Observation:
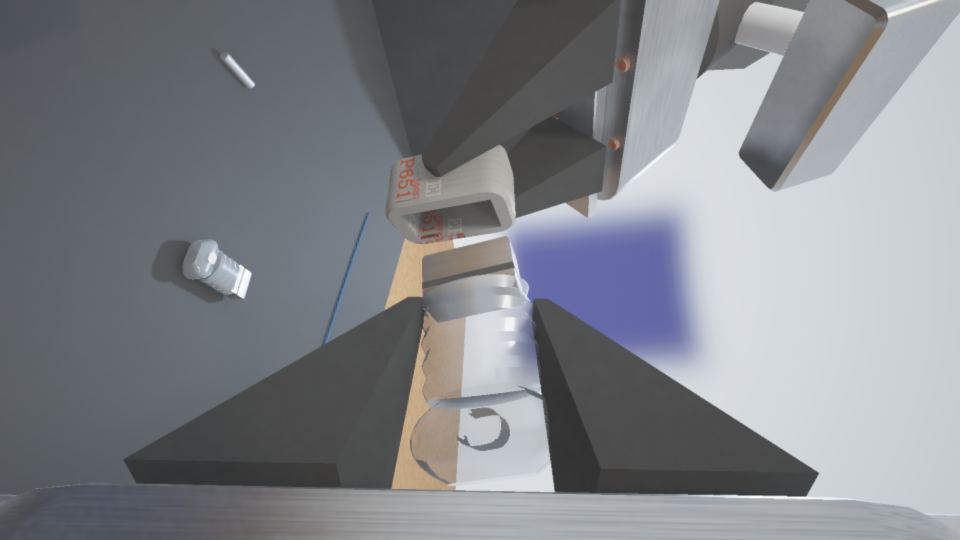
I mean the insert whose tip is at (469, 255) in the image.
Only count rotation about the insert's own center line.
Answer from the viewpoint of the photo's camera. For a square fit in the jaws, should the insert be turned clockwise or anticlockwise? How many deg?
15.1° clockwise
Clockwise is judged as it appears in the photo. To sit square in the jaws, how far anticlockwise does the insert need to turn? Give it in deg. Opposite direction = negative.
-15.1
